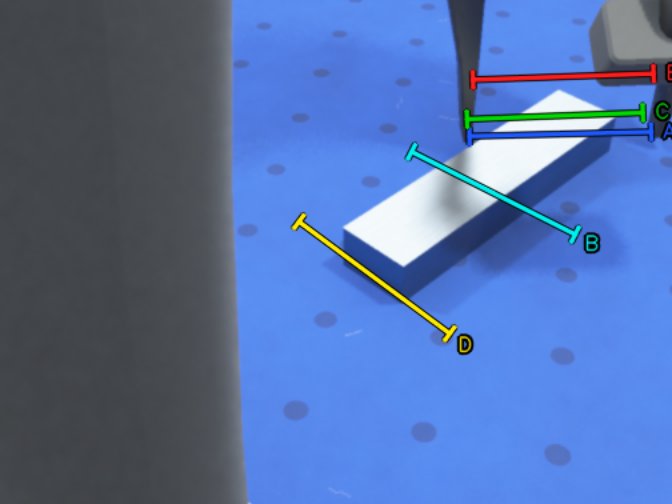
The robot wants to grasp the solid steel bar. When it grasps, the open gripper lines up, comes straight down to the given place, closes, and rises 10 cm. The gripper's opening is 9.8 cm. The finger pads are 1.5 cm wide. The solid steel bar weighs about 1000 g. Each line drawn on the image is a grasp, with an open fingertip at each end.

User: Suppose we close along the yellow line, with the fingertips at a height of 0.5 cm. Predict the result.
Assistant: It swings in the fingers, since they grip too far from its center of mass.
